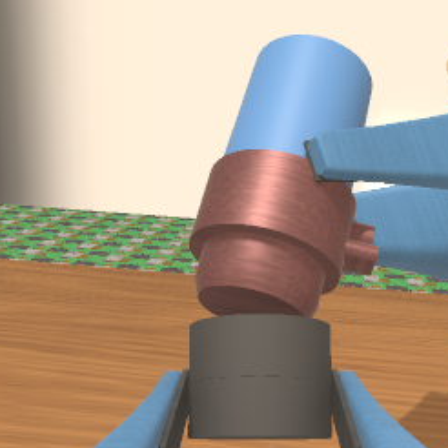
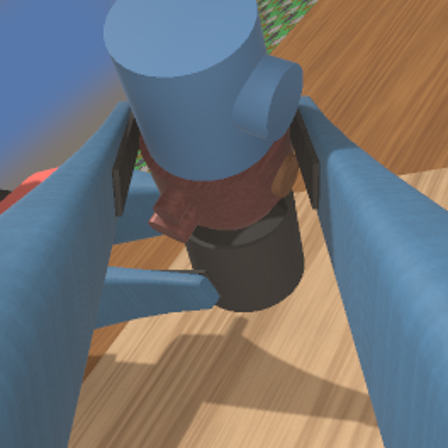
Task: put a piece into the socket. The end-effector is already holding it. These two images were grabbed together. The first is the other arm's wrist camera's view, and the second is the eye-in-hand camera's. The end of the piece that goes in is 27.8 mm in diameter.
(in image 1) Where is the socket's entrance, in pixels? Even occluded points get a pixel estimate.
(260, 327)
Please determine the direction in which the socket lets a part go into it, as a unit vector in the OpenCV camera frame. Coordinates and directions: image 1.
[0.00, 0.99, -0.15]
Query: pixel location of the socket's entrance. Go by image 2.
(235, 204)
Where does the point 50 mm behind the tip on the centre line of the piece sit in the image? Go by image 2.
(192, 60)
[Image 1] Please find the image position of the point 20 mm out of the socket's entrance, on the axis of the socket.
(260, 239)
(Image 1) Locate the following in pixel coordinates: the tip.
(251, 310)
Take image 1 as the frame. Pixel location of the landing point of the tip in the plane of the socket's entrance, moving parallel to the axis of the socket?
(251, 326)
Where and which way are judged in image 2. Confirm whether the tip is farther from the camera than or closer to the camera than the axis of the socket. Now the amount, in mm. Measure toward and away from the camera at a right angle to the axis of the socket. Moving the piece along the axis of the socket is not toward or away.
farther, 2 mm
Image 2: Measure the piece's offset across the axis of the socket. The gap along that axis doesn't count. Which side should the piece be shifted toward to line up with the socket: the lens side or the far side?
the lens side
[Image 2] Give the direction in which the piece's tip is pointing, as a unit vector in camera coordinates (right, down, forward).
[0.17, 0.63, 0.76]
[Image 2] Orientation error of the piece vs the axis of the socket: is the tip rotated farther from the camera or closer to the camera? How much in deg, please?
farther, 16 degrees
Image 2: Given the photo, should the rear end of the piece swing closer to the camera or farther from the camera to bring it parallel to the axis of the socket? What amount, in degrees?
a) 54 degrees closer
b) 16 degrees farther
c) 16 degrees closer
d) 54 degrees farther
b
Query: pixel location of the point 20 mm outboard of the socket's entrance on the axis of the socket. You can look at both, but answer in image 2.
(221, 144)
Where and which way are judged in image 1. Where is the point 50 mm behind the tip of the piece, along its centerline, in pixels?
(302, 121)
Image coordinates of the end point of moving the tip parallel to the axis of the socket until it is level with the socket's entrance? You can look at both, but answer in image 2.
(234, 197)
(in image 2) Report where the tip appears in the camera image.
(231, 187)
